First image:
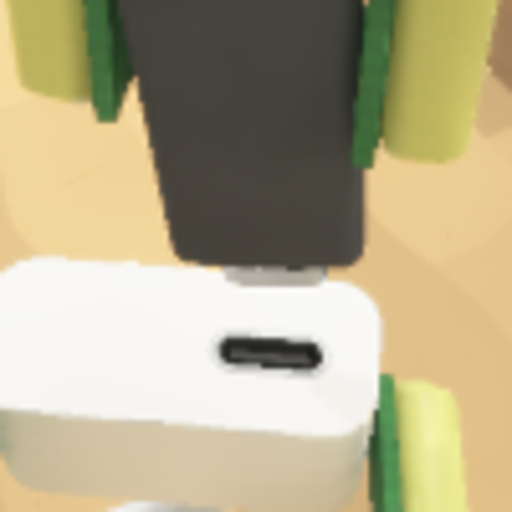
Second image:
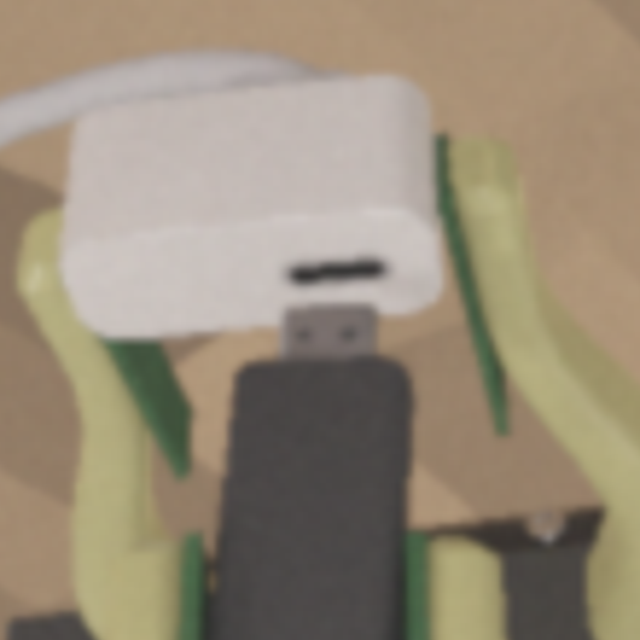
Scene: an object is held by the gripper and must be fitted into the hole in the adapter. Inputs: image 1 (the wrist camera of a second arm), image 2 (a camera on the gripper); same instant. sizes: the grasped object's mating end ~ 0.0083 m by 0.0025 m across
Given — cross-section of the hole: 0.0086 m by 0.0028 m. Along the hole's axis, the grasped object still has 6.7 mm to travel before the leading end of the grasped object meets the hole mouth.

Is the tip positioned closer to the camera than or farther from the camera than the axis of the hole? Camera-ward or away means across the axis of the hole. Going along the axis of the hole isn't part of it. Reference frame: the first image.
farther
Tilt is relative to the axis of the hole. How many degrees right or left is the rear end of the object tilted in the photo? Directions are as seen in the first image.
5° left.
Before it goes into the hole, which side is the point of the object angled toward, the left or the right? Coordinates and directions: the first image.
It's angled toward the right.
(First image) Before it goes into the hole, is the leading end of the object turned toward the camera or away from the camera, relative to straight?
away
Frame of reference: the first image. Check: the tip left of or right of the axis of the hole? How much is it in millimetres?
0.0 mm
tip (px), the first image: [274, 274]
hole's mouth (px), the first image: [270, 353]
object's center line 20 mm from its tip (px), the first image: [258, 123]
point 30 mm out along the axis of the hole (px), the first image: [282, 124]
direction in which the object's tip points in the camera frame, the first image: [0.12, 0.38, 0.92]
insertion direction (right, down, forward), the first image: [0.03, 0.41, 0.91]
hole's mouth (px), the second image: [336, 271]
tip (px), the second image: [330, 310]
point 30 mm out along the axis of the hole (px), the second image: [340, 575]
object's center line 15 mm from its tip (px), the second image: [318, 466]
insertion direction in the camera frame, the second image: [-0.02, -0.92, 0.38]
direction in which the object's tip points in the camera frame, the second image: [0.05, -0.94, 0.34]
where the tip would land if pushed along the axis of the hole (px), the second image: [330, 248]
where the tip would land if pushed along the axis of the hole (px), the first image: [272, 317]
